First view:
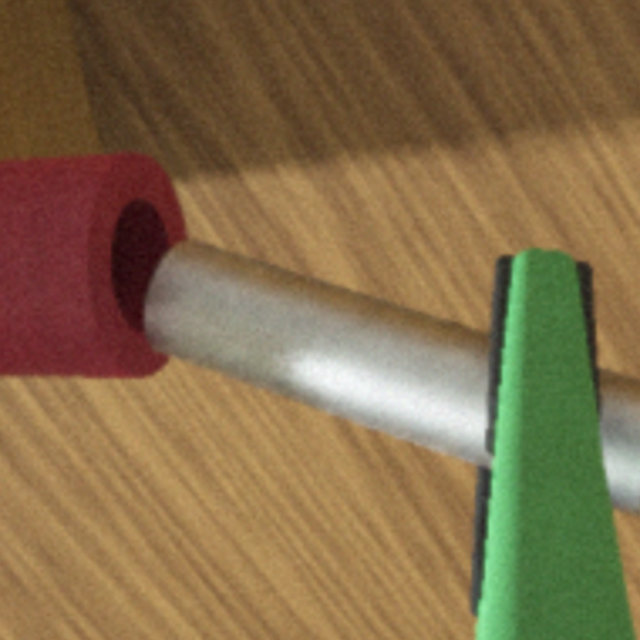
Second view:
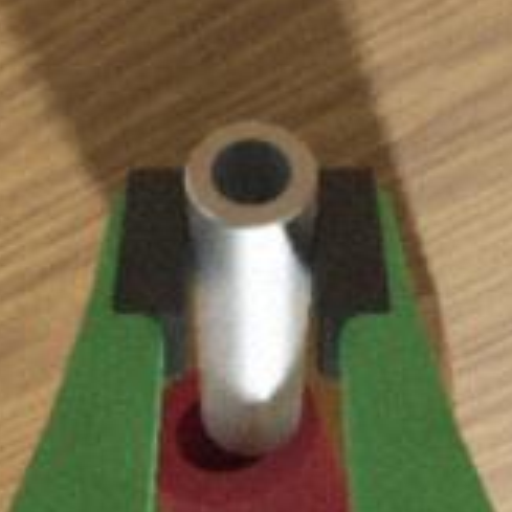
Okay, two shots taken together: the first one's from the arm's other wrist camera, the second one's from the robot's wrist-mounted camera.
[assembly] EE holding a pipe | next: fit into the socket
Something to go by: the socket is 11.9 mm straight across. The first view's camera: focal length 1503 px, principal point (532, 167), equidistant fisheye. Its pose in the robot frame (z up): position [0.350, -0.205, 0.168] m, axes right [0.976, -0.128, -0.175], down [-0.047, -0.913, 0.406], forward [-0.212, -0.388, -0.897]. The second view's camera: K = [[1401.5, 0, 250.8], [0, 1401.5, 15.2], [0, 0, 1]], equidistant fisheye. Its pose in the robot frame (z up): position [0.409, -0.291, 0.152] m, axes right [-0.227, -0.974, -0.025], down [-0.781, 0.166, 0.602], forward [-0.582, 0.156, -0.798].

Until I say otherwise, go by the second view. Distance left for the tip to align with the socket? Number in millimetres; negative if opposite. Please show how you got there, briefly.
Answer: Tip at (251, 409), socket at (228, 428)
Gap along the axis ≈ 2.8 mm
Pushed straight in, it lands at (257, 424)
Its miss has a component of 28.3 px right
Scale that way ≈ 9.21 px/mm
Offset = 28.3 / 9.21 = 3.1 mm
Answer: 3.1
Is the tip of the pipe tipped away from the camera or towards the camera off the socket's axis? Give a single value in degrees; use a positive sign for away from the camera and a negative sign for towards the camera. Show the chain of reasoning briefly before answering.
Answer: Tip at (251, 409)
30 mm back along its center line: (251, 270)
If it were straight, that would be at (177, 217)
The difference has a component of 63.8 px towards the camera
At about 7.66 px/mm, that's 63.8 / 7.66 = 8.3 mm
Its back end leans asin(8.3 / 30) = 16° that way, so its tip points away from the camera
Answer: 16
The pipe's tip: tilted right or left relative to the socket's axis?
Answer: Left
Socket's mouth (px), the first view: (142, 265)
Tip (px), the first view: (178, 296)
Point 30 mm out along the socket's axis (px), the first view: (469, 255)
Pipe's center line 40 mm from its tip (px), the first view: (600, 435)
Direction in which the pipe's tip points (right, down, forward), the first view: [-0.92, -0.25, 0.31]
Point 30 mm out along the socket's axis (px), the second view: (152, 243)
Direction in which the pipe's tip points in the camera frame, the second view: [0.00, 0.65, 0.76]
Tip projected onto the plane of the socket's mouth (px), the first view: (150, 296)
